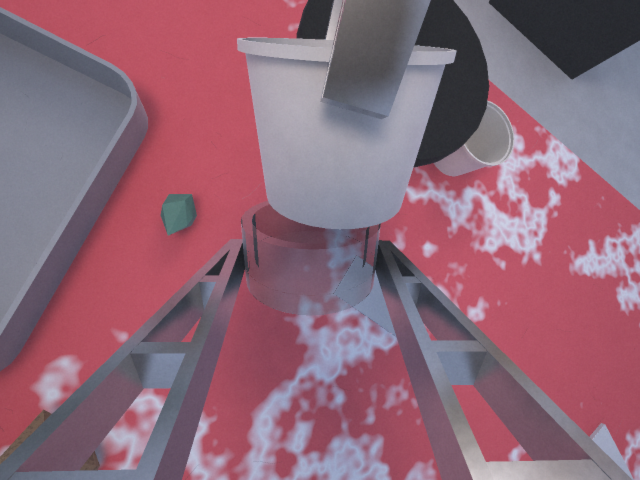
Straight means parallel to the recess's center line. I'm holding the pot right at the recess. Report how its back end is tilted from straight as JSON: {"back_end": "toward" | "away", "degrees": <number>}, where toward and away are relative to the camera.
{"back_end": "toward", "degrees": 8}

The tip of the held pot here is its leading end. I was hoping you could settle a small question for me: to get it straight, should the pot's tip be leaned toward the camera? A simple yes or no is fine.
Yes

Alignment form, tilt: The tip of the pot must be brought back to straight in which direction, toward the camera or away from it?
The tip must be brought back 8° toward the camera.

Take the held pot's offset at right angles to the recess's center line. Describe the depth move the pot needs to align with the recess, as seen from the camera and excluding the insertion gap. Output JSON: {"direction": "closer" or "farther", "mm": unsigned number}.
{"direction": "farther", "mm": 15.4}

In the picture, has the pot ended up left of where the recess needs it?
No

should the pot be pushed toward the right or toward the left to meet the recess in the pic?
toward the left
